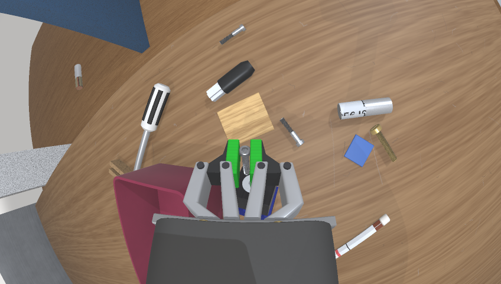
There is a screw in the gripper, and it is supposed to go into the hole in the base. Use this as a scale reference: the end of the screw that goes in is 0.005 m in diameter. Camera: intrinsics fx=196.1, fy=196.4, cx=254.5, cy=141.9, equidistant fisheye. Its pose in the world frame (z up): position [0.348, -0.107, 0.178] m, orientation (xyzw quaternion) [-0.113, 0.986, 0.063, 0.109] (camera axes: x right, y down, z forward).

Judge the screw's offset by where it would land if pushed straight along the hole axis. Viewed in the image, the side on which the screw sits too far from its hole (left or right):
Left

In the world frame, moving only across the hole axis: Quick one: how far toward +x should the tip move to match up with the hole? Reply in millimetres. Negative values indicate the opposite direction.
-4.6

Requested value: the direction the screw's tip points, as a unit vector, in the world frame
[0.00, 0.73, -0.69]

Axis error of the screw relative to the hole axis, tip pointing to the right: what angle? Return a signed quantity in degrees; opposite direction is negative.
+1
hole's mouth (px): [252, 183]
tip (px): [246, 172]
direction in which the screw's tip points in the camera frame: [0.01, 0.63, 0.77]
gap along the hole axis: 14.4 mm
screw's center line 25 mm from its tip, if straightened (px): [245, 152]
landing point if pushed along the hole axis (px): [247, 181]
